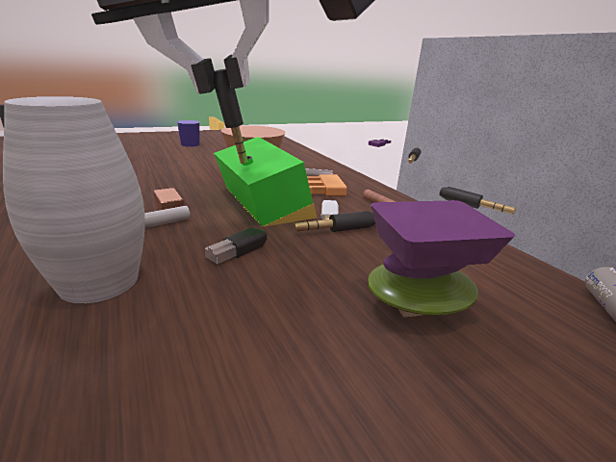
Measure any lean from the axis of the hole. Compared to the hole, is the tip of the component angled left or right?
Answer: Left.
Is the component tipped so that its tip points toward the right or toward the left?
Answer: Its tip points toward the left.
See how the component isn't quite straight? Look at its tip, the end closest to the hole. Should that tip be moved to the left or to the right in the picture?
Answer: Right
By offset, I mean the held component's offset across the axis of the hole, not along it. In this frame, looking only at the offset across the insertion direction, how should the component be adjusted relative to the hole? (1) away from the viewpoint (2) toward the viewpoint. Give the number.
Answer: 1
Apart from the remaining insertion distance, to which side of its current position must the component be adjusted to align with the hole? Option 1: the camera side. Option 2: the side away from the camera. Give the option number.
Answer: 2
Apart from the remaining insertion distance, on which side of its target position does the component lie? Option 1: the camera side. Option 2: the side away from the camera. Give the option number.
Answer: 1
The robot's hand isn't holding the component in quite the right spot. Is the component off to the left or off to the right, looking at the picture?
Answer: It's off to the left.
